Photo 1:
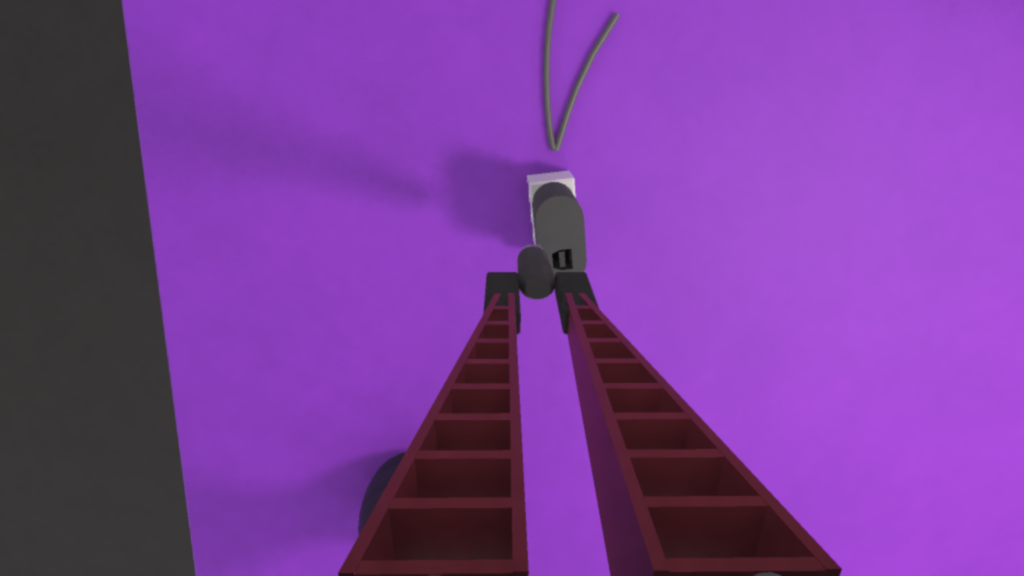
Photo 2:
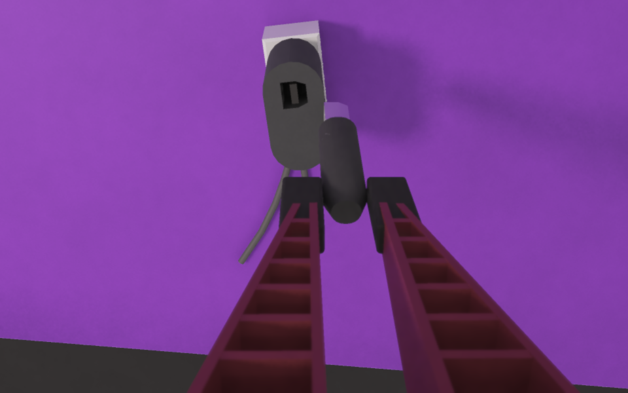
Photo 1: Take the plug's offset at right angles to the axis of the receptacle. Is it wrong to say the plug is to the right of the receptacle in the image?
Yes
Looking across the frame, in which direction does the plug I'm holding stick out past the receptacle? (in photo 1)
To the left.
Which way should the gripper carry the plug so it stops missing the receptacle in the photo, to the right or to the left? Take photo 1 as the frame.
It should carry it to the right.
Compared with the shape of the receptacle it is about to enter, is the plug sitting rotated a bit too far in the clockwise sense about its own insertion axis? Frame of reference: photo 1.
Yes
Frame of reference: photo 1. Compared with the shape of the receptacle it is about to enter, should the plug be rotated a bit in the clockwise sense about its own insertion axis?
No
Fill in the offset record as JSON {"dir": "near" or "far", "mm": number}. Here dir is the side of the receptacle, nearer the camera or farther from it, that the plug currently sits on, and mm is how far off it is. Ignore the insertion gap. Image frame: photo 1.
{"dir": "near", "mm": 7}
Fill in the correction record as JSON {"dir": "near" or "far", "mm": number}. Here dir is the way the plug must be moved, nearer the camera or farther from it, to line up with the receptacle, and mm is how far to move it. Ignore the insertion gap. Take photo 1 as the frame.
{"dir": "far", "mm": 7}
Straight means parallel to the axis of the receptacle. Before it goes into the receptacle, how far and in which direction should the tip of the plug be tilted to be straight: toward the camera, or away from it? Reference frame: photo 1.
7° toward the camera
